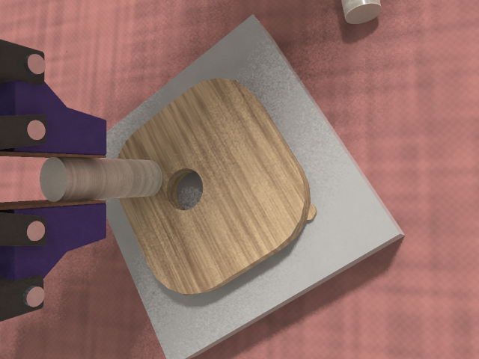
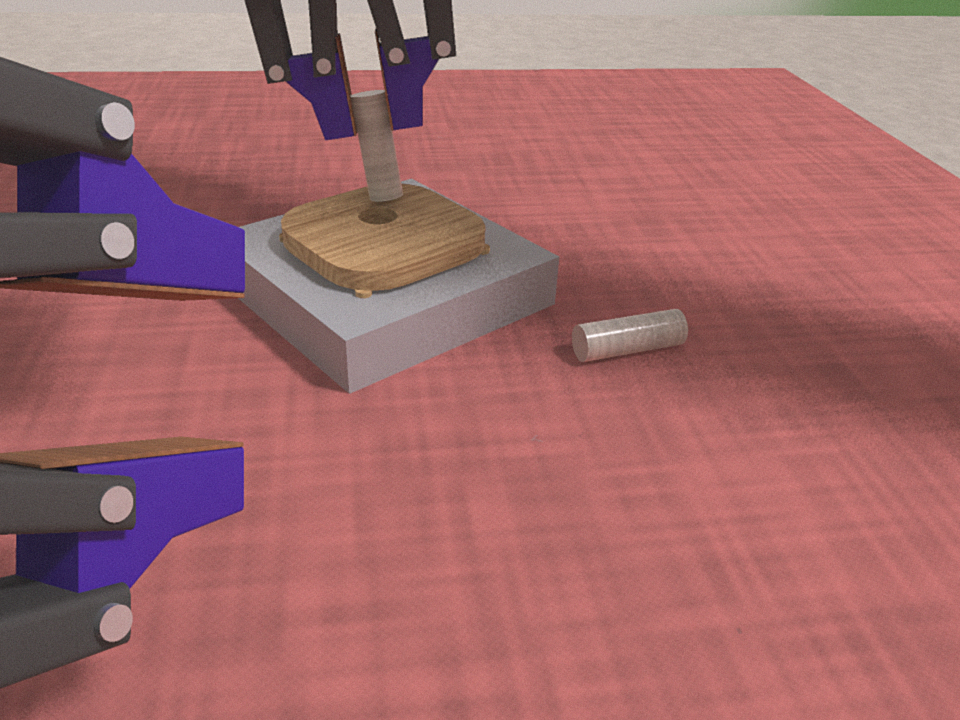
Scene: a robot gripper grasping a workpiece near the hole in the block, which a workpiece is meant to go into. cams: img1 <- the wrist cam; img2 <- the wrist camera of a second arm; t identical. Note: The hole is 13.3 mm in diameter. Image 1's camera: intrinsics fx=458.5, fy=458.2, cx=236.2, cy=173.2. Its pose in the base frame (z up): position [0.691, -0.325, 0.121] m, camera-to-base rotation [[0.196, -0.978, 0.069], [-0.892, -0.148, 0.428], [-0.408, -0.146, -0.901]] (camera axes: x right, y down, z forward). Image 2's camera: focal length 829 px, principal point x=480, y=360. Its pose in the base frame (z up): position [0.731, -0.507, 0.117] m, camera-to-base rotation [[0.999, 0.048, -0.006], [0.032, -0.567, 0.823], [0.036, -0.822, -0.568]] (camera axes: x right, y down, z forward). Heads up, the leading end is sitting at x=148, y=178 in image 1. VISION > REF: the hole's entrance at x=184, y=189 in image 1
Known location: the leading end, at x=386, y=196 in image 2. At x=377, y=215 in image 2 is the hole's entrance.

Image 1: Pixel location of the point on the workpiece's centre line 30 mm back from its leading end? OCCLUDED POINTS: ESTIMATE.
x=69, y=179

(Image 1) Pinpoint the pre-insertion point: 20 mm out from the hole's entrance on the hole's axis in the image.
x=147, y=180

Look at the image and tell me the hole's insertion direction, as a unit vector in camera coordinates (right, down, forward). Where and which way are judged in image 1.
[0.41, 0.15, 0.90]

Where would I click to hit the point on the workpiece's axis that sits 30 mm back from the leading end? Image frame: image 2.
x=370, y=108

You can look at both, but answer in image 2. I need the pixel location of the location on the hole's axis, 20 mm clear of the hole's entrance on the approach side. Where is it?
x=375, y=159

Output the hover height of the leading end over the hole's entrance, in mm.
1 mm

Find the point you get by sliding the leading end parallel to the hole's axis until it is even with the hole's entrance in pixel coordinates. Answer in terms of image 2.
x=386, y=200

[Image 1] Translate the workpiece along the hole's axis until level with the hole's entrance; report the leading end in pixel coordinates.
x=151, y=178

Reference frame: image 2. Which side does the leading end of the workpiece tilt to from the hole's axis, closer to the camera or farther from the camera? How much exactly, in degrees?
Closer, 9°

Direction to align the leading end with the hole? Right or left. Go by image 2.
Left

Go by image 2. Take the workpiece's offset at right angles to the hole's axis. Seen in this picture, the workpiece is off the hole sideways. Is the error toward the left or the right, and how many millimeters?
Toward the right, 3 mm

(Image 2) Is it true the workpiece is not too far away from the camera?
No

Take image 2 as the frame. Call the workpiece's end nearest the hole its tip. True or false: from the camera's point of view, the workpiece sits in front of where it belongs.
False

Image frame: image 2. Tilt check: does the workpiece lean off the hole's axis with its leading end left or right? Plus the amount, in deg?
Right, 8°

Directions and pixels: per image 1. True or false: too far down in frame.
False
